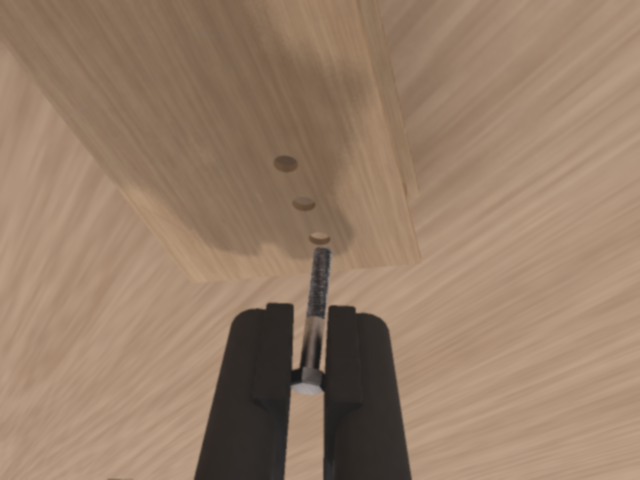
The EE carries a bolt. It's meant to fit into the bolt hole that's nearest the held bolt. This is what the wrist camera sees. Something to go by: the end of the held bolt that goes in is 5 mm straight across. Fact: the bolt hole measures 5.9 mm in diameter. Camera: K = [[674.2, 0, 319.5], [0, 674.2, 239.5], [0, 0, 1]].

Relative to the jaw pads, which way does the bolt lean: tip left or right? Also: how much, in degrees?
right, 4°
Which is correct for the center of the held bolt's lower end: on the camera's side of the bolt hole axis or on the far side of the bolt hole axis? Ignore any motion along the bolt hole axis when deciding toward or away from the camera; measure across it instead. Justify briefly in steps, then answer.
Tip at (323, 250), bolt hole at (319, 238)
Gap along the axis ≈ 5.6 mm
Pushed straight in, it lands at (324, 233)
Its miss has a component of 5.7 px towards the camera
Scale that way ≈ 2.14 px/mm
Offset = 5.7 / 2.14 = 2.7 mm
So: camera's side
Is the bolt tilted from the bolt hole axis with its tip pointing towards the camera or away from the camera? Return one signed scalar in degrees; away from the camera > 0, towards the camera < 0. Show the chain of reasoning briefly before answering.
If it were straight, the bolt would be seen about 56° from end-on
It's seen about 59° from end-on
Its rear end leans 59 - 56 = 3° away from the camera, so its tip points towards the camera
So: -3
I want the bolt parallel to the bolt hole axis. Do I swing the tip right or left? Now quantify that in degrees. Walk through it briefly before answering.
Tip at (323, 250)
30 mm back along its center line: (310, 358)
If it were straight, that would be at (315, 356)
The difference has a component of 4.9 px left
At about 4.22 px/mm, that's 4.9 / 4.22 = 1.2 mm
Its rear end leans asin(1.2 / 30) = 2° that way, so its tip points right
So: left, 2°
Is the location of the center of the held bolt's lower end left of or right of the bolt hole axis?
right
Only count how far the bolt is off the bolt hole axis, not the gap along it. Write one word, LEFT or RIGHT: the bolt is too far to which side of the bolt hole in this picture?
RIGHT
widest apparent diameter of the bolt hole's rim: 22 px
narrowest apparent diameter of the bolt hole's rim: 12 px
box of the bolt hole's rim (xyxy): [308, 232, 330, 245]
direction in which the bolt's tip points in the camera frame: [0.10, -0.84, 0.53]
